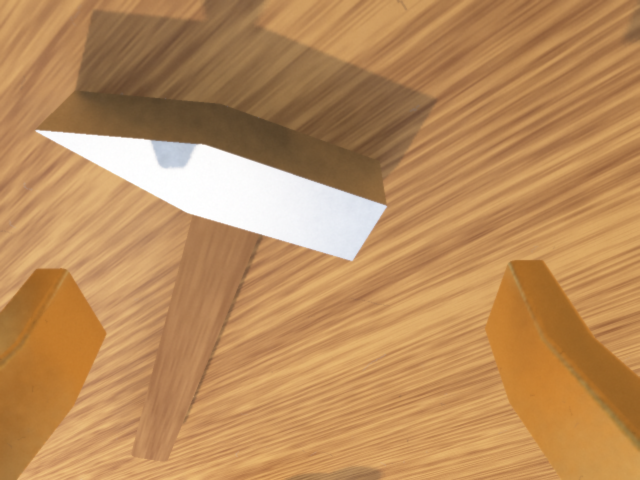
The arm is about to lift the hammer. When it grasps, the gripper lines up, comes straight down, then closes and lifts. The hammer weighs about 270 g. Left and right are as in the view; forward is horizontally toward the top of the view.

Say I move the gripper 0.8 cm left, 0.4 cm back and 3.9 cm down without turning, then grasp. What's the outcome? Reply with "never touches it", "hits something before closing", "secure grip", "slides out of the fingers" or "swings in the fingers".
secure grip
